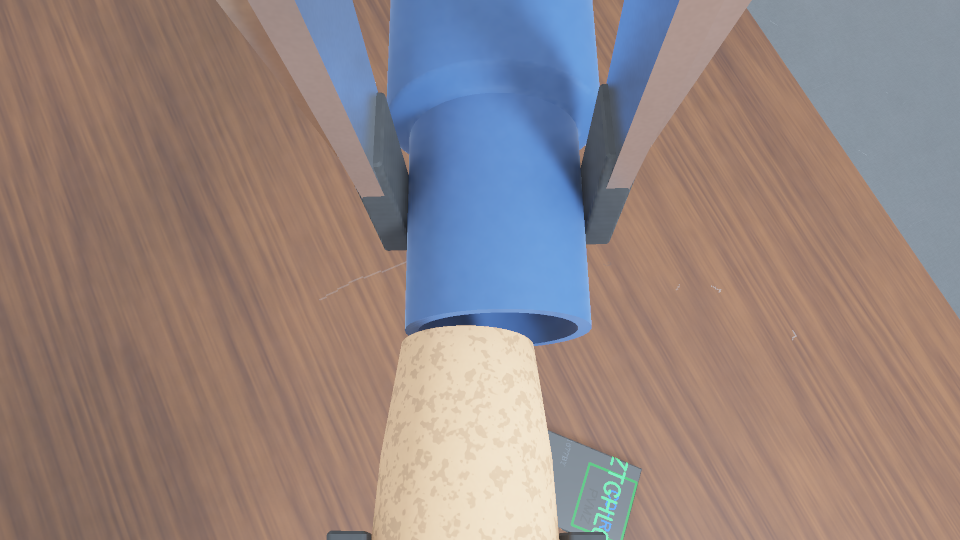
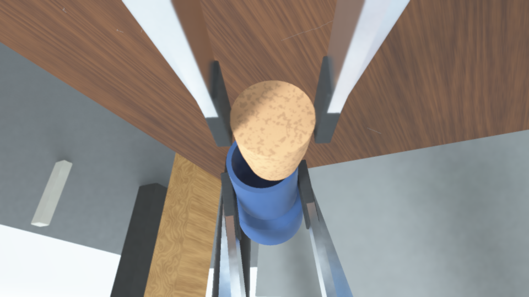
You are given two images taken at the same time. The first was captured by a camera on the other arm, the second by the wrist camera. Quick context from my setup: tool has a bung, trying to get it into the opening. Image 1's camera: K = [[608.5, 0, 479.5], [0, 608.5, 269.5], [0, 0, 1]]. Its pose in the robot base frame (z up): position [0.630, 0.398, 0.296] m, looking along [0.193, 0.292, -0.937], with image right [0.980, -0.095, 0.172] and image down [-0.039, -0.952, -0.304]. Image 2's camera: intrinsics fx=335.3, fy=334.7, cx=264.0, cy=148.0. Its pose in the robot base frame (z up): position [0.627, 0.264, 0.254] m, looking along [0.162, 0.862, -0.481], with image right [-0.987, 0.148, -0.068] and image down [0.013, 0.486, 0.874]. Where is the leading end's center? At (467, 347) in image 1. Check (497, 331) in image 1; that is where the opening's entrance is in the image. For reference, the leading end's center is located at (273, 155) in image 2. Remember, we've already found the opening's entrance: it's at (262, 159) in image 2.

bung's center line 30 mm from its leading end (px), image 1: (465, 500)
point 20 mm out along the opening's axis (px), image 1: (500, 429)
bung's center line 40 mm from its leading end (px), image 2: (272, 121)
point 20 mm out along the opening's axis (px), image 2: (259, 140)
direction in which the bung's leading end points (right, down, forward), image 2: [0.04, 0.38, 0.92]
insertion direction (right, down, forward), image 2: [0.06, 0.49, 0.87]
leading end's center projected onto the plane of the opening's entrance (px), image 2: (274, 158)
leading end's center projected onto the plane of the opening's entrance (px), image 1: (467, 331)

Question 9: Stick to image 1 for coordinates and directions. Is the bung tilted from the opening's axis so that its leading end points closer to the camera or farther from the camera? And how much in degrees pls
farther, 7 deg

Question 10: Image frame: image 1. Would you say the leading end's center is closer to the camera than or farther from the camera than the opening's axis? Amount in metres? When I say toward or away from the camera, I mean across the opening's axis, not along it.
0.000 m

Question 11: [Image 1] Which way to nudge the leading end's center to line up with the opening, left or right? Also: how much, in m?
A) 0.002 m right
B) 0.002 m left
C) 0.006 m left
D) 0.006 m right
D

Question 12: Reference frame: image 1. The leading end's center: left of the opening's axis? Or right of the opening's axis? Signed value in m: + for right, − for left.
-0.006
